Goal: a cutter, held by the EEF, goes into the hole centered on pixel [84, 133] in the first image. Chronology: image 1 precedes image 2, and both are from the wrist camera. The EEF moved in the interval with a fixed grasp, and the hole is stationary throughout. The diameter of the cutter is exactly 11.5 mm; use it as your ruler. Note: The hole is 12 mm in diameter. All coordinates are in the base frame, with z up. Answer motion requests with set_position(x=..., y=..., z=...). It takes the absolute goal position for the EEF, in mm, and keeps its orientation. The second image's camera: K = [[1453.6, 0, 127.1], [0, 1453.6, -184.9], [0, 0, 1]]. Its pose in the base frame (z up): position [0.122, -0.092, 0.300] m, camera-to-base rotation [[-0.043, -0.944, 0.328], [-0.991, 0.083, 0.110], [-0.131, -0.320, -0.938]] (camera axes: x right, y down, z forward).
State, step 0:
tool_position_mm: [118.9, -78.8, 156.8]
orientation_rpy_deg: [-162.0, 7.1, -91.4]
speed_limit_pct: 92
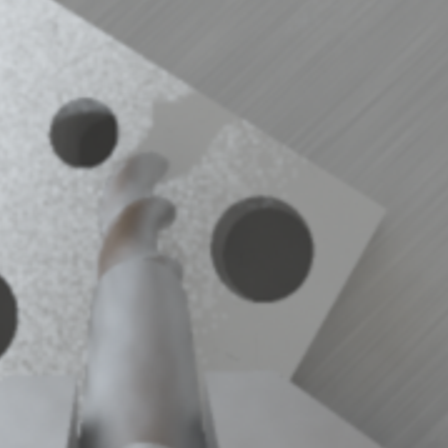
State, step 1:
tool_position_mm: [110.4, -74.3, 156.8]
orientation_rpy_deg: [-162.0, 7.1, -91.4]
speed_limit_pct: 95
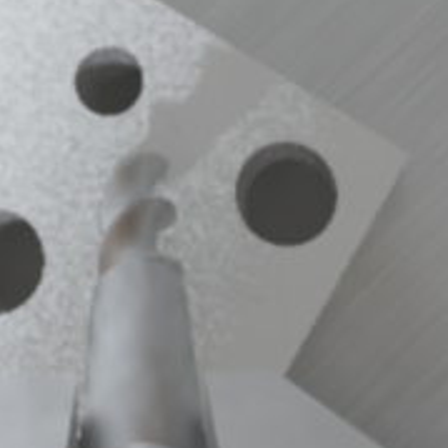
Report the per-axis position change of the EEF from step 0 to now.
[-8.5, 4.5, 0.0]

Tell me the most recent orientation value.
[-162.0, 7.1, -91.4]

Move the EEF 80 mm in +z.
set_position(x=110.4, y=-74.3, z=236.8)
